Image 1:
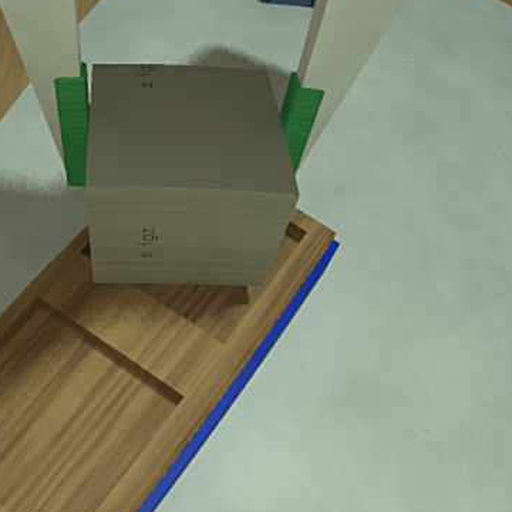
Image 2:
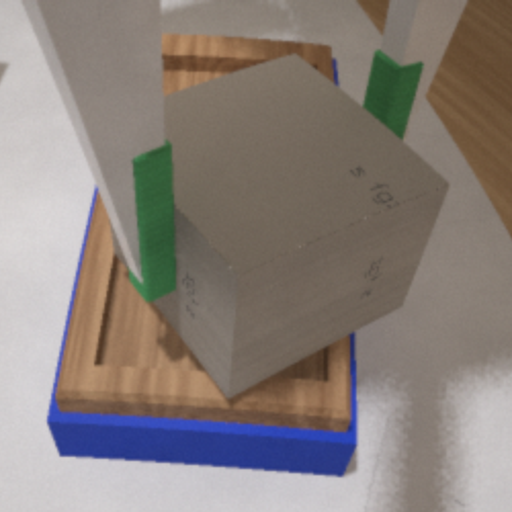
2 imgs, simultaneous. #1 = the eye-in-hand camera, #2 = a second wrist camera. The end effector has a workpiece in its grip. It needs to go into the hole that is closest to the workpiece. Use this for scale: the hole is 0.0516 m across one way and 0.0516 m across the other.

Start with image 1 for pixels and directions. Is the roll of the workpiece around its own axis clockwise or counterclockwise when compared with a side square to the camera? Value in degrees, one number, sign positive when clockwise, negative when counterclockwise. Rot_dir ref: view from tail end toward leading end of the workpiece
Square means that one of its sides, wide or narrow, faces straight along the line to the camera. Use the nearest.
-8
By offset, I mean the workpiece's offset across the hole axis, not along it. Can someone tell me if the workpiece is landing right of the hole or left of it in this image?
It's landing left of it.
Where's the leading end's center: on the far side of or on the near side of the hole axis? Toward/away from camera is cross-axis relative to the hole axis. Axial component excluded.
Far side
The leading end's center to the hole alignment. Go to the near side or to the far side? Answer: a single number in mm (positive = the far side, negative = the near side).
-4.2
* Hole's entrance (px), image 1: (198, 239)
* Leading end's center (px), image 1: (175, 217)
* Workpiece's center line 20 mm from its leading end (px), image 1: (181, 173)
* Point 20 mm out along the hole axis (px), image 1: (206, 196)
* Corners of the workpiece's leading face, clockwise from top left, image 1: (98, 161), (243, 165), (262, 286), (93, 283)
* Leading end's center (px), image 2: (257, 275)
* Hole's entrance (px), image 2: (218, 281)
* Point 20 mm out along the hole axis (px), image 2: (220, 223)
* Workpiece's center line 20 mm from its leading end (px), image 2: (263, 217)
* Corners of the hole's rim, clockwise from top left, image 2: (123, 201), (325, 214), (328, 381), (94, 365)
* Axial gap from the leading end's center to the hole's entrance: 3.4 mm
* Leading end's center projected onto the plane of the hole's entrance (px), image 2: (256, 284)
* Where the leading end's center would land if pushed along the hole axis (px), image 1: (174, 224)
